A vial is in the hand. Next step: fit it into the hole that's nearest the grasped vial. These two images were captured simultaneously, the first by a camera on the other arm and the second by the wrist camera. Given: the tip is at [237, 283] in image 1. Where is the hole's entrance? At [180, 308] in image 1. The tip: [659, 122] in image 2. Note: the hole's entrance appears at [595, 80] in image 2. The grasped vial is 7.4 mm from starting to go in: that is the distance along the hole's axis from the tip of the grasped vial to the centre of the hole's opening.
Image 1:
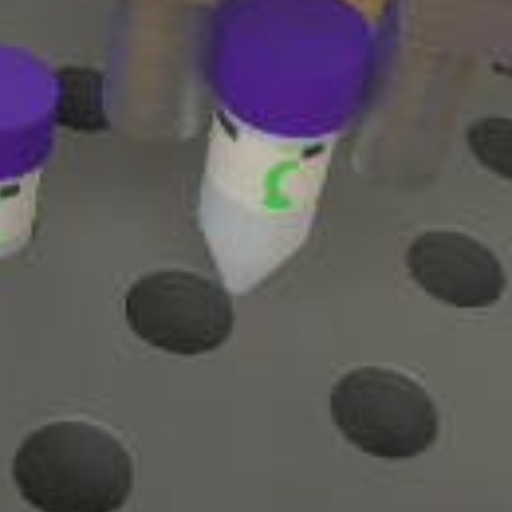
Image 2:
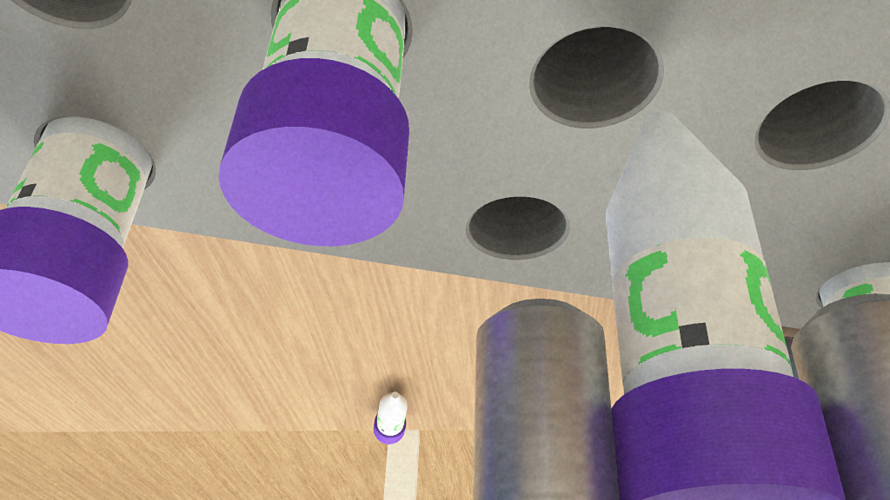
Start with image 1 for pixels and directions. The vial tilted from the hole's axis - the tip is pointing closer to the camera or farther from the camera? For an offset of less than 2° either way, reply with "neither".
neither
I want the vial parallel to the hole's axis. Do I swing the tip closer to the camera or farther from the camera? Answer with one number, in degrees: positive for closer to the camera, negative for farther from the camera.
+1
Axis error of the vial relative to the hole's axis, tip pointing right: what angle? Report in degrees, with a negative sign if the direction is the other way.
+1
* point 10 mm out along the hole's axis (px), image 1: [191, 259]
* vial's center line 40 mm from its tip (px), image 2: [720, 466]
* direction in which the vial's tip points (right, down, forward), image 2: [0.04, -0.81, 0.58]
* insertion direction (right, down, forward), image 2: [0.03, -0.80, 0.59]
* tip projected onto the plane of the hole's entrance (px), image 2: [651, 79]
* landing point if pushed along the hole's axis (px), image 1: [227, 319]
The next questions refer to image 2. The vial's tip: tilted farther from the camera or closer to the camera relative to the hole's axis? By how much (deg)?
closer, 1°
